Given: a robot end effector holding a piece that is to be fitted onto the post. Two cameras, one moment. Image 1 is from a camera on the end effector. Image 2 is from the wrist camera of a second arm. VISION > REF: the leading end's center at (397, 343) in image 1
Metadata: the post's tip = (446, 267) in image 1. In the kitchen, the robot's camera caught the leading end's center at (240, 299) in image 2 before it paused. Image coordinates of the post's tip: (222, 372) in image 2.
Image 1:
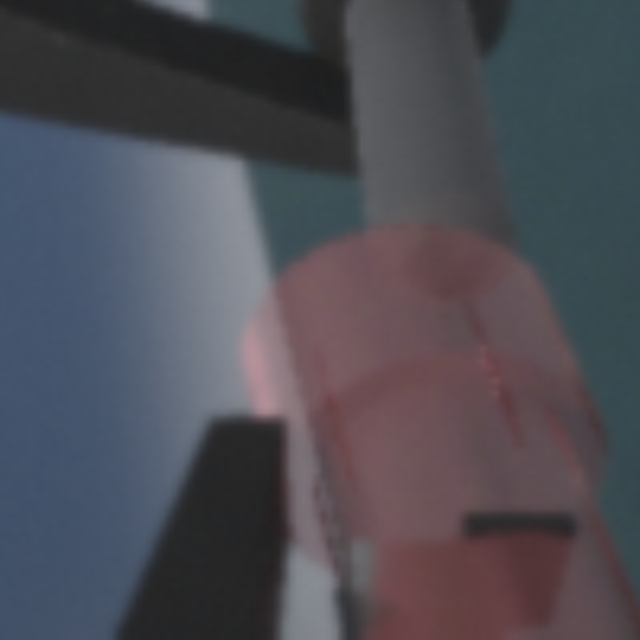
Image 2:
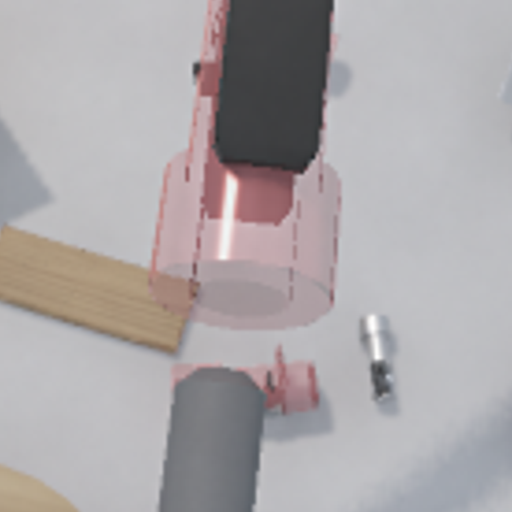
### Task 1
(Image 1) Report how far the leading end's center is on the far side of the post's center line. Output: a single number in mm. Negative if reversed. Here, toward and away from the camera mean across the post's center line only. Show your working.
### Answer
Image 1: leading end at (397, 343), post at (446, 267)
Image 2: leading end at (240, 299), post at (222, 372)
Let g be the gap along the axis, d the offset away from image 1's camera, and s the offset to the right in image 1
s ≈ -3.5 mm
In image 1 it looks 4.2 mm out along the axis: 0.58 g + 0.82 d + 0.02 s = 4.2
In image 2 it looks 7.4 mm out along the axis: 0.98 g - 0.03 d - 0.21 s = 7.4
Solving: g = 6.8 mm, d = 0.4 mm
Final answer: 0.4
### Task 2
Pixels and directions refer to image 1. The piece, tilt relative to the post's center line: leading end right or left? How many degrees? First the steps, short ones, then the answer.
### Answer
Leading end at (397, 343)
20 mm back along its center line: (471, 559)
If it were straight, that would be at (426, 561)
The difference has a component of 45.1 px right
At about 19.84 px/mm, that's 45.1 / 19.84 = 2.3 mm
Its rear end leans asin(2.3 / 20) = 7° that way, so its leading end points left
Final answer: Left, 7°
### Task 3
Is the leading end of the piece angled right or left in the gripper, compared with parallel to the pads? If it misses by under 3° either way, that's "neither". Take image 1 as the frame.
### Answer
Left
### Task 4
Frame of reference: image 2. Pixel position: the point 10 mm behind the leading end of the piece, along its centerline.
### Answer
(250, 208)
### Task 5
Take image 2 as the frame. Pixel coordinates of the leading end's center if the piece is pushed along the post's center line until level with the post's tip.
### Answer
(232, 366)
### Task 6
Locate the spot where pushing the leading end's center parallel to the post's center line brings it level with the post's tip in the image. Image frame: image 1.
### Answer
(389, 279)
